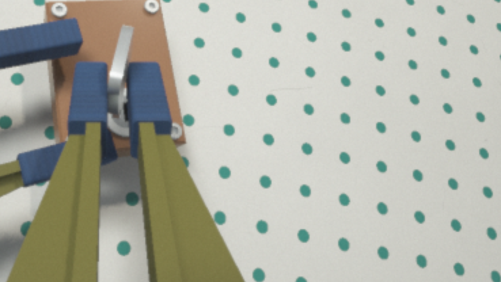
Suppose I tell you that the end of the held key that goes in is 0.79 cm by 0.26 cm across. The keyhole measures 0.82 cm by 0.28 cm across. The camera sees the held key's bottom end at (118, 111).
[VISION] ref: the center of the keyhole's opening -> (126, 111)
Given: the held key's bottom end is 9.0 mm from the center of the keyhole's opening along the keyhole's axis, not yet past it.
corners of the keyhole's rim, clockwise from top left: (122, 102), (128, 101), (131, 121), (124, 121)
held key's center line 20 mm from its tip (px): (119, 89)
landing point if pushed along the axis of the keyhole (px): (113, 116)
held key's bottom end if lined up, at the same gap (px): (131, 106)
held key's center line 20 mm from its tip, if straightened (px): (129, 98)

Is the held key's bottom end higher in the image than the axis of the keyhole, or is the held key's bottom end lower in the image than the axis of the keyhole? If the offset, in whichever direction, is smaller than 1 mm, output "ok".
lower

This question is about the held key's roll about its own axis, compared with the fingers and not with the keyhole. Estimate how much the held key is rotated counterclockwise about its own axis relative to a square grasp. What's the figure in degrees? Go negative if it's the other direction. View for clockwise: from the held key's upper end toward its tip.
-12

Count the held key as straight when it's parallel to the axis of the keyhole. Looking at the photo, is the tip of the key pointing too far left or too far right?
It's pointing too far right.

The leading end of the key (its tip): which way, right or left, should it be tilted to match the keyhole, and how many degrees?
Left, 10°

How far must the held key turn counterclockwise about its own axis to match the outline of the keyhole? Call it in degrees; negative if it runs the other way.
21

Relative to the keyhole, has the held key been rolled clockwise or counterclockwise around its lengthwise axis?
clockwise

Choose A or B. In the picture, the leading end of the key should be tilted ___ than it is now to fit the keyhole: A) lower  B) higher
B
